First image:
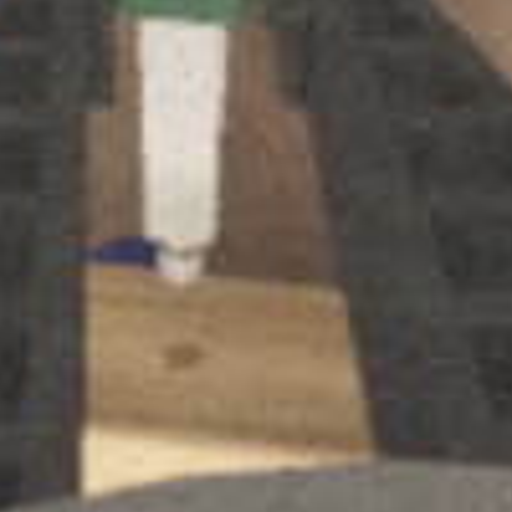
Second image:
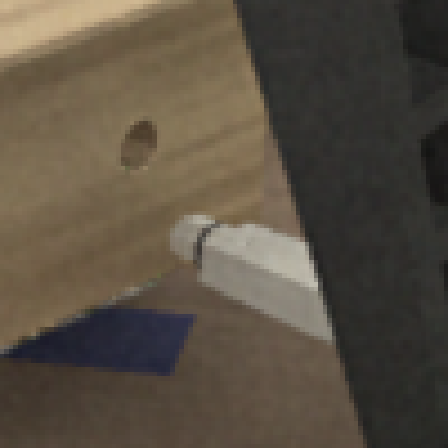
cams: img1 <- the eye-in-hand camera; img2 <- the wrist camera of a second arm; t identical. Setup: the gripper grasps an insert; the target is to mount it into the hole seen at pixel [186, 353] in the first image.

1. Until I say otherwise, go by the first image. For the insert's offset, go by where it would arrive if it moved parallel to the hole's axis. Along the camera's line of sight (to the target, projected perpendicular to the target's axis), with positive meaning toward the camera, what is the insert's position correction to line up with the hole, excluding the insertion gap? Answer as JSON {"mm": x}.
{"mm": 8}
